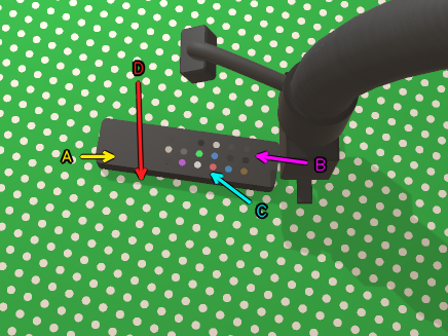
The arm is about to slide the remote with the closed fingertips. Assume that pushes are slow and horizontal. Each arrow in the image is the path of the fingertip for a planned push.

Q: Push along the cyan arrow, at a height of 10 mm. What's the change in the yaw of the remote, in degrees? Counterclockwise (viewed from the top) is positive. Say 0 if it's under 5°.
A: 10
